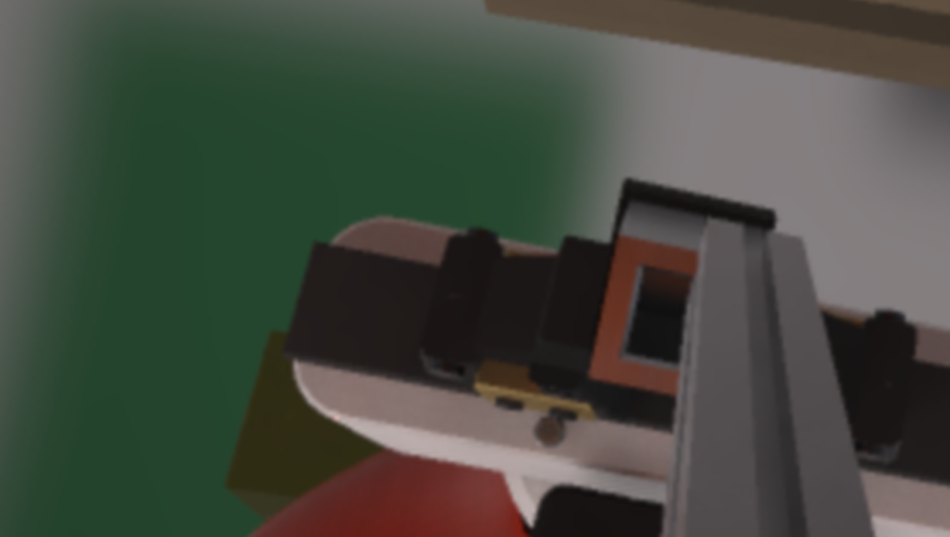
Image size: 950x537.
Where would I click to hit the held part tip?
(744, 273)
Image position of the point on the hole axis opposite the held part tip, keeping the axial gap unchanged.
(672, 373)
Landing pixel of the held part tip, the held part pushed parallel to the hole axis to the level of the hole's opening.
(741, 233)
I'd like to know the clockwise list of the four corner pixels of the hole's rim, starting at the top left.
(642, 269), (732, 288), (712, 373), (624, 355)
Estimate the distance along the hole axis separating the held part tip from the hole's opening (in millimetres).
19 mm
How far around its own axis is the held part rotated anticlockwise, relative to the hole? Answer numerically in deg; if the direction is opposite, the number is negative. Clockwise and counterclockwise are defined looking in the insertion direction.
0
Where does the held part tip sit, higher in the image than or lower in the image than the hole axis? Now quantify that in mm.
higher, 11 mm
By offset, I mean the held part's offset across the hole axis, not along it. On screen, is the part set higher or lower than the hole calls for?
higher
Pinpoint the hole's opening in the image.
(678, 322)
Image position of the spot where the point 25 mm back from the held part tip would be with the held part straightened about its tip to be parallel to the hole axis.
(748, 344)
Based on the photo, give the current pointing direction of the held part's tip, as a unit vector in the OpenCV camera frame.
[-0.06, -0.21, 0.97]
